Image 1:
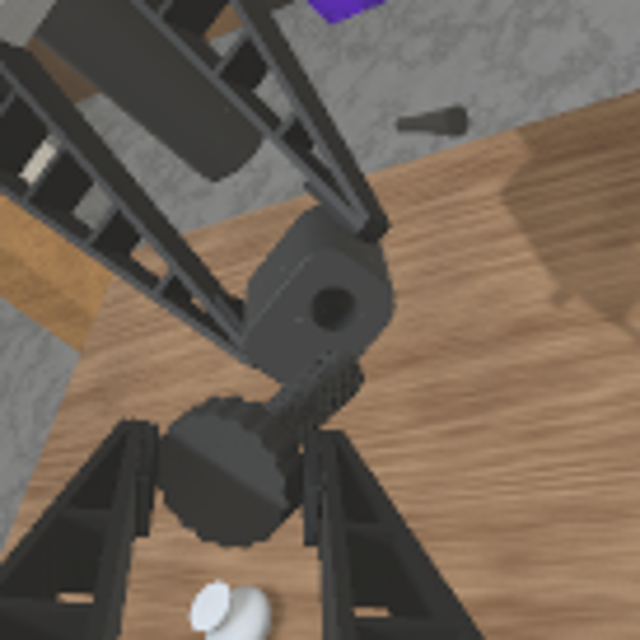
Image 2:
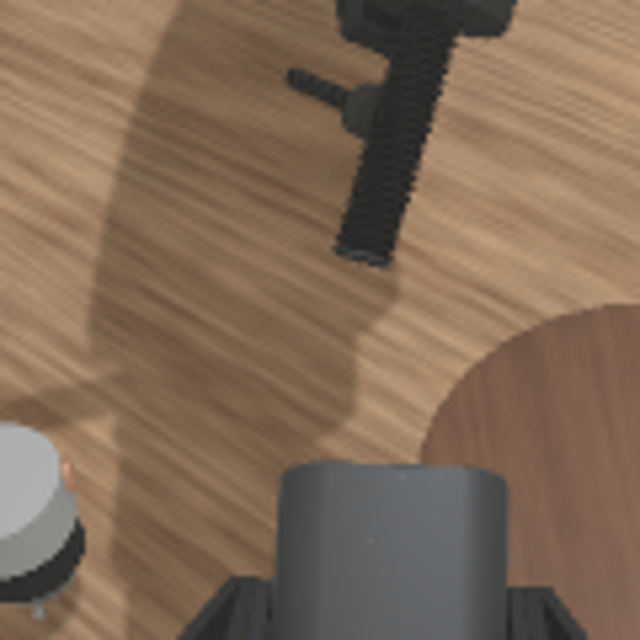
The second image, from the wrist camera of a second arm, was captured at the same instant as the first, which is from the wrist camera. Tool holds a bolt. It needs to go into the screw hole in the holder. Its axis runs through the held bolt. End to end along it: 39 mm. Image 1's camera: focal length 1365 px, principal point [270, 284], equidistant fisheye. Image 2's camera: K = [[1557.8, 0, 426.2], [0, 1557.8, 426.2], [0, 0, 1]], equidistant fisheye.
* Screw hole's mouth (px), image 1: [334, 308]
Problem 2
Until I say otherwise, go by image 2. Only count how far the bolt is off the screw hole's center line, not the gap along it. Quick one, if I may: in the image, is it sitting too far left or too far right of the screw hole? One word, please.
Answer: left
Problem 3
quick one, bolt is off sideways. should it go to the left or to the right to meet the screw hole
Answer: to the right
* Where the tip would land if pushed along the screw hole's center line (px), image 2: [350, 487]
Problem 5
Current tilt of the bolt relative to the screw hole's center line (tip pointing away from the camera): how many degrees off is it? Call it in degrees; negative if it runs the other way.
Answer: 22
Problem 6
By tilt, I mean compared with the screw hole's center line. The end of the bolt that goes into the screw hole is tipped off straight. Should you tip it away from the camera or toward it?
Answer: toward
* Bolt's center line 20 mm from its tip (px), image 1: [283, 424]
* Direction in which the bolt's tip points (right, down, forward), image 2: [-0.27, 0.96, -0.01]
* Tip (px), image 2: [361, 260]
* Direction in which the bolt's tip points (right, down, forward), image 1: [0.43, -0.30, 0.85]
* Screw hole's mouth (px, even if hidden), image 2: [359, 491]
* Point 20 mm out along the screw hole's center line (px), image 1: [339, 357]
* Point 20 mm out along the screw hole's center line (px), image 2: [366, 335]
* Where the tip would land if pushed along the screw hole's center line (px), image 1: [331, 299]
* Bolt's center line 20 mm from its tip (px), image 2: [406, 107]
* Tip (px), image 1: [340, 373]
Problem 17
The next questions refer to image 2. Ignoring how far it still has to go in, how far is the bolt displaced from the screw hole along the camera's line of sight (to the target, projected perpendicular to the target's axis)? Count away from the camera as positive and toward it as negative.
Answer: -1.3 mm
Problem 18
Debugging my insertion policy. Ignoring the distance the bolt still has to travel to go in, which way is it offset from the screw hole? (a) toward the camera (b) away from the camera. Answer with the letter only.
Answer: a
